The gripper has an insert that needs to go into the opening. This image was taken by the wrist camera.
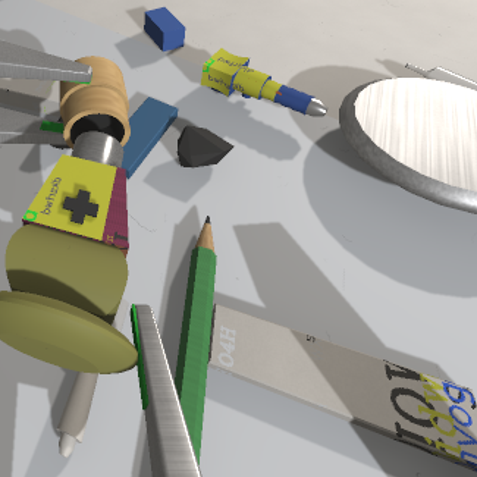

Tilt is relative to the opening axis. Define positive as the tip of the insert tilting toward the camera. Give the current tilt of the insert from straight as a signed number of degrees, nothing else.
7

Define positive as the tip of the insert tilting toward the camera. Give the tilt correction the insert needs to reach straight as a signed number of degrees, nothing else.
-7

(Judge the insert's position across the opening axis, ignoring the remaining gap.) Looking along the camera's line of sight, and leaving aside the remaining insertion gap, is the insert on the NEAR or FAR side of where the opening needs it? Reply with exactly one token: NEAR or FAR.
FAR

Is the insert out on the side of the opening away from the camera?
Yes
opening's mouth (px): [97, 133]
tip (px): [99, 146]
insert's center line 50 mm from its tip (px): [63, 287]
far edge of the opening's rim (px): [99, 152]
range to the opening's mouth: 15.3 cm
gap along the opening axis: 4.4 mm
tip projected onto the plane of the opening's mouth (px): [98, 137]
